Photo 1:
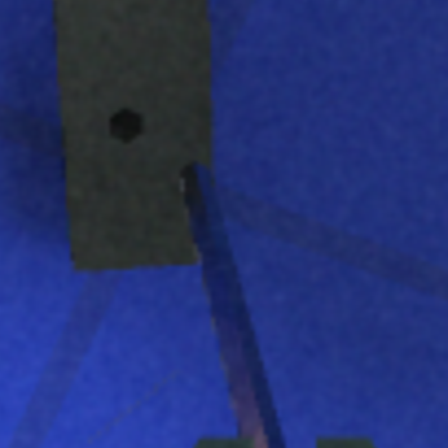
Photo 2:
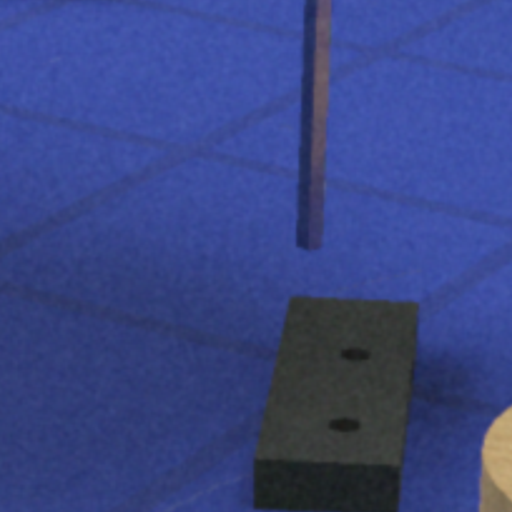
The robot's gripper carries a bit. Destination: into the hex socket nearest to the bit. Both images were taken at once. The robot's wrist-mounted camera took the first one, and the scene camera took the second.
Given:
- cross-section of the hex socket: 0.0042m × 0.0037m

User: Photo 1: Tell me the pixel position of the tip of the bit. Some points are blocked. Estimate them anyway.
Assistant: (194, 176)
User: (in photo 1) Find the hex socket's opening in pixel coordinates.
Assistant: (126, 125)
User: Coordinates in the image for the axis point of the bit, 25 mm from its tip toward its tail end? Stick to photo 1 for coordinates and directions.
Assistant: (218, 269)
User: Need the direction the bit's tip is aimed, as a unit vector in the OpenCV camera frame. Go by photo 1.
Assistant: [-0.14, -0.45, 0.88]
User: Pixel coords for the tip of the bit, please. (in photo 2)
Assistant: (309, 245)
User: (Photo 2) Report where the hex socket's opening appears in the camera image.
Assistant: (355, 354)
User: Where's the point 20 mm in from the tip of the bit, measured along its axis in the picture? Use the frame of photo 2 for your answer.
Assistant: (315, 91)
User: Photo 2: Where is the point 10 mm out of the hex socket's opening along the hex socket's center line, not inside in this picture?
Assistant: (357, 278)
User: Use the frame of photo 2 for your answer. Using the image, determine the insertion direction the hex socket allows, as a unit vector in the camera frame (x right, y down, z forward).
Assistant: [-0.06, 0.92, 0.39]
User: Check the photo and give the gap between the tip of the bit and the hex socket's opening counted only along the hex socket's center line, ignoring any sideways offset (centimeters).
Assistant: 1.39
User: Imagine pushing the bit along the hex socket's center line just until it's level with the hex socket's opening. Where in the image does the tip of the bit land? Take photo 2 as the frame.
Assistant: (307, 351)
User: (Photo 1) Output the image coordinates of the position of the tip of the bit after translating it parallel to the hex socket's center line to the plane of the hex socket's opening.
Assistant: (180, 124)
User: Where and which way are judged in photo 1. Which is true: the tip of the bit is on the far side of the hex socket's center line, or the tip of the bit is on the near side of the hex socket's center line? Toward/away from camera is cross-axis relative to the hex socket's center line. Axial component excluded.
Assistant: far side
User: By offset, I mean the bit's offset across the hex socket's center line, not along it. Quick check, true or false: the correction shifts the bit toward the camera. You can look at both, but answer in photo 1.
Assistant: True
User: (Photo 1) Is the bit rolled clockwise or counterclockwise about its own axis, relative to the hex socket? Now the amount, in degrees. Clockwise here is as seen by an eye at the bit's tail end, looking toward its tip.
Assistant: Hard to tell from this view: somewhere between 22 deg clockwise and 12 deg counterclockwise. I'd look again from closer, or from another side.
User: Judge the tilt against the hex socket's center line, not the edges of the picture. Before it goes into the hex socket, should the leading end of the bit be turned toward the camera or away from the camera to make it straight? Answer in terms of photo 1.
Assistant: toward
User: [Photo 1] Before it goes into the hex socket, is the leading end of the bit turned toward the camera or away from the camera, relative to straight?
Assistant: away
